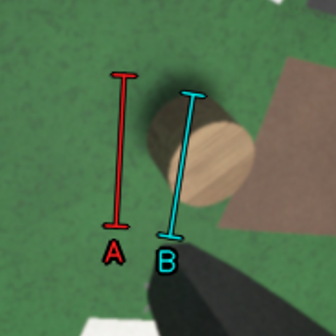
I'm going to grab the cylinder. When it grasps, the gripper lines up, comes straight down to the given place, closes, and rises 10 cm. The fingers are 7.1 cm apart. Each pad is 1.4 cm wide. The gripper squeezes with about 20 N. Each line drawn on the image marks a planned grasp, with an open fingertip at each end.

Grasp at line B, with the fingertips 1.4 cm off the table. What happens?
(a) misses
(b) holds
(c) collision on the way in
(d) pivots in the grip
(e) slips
b
